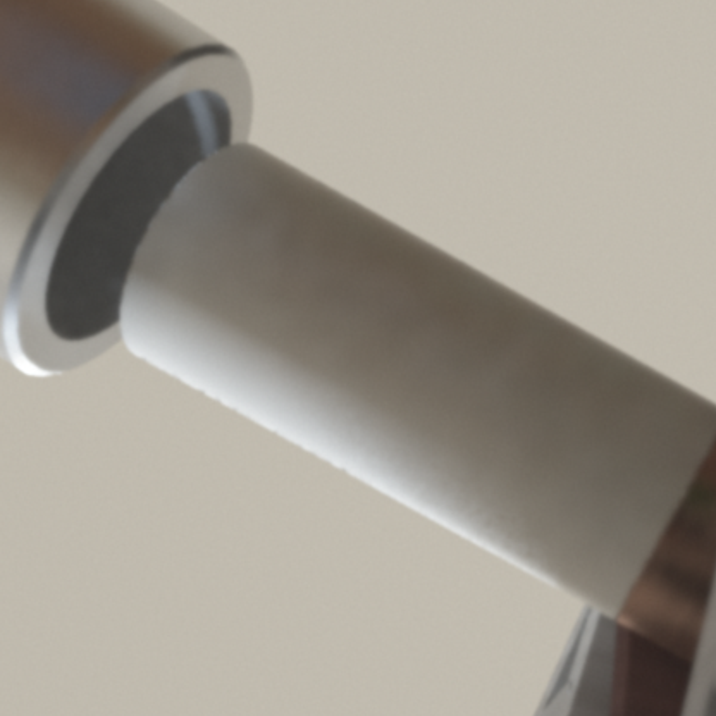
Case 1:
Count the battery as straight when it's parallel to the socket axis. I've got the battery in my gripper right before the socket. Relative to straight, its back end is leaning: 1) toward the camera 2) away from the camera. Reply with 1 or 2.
1
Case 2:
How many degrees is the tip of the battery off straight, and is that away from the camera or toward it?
4°, away from the camera
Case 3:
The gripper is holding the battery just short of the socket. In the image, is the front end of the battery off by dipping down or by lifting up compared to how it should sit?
down
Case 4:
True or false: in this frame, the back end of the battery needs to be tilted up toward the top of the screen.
False
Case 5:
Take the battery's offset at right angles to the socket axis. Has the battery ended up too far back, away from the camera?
Yes
